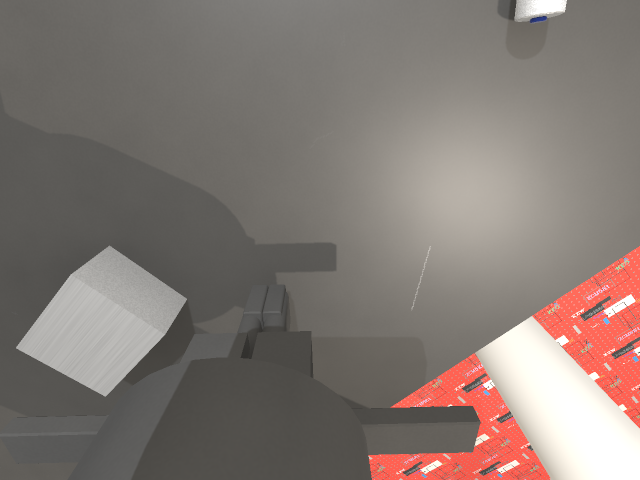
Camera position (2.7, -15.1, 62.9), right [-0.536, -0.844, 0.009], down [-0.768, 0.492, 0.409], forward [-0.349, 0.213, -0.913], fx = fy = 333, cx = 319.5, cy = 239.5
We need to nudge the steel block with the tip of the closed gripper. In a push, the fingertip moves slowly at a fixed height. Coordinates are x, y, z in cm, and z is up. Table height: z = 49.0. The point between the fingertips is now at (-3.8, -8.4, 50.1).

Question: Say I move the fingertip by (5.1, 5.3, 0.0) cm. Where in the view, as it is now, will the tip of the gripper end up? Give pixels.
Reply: (104, 280)

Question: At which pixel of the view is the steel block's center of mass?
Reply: (107, 321)

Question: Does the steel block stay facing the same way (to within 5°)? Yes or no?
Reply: No

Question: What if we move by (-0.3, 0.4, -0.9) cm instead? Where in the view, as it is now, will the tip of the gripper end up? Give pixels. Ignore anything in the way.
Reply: (270, 304)

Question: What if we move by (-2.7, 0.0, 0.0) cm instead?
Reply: (303, 345)

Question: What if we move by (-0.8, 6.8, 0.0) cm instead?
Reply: (171, 377)

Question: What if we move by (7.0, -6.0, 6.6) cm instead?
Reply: (267, 87)

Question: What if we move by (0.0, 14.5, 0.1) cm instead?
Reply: (56, 426)

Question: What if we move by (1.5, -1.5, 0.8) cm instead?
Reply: (275, 276)

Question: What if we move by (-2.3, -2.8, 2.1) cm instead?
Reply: (353, 345)
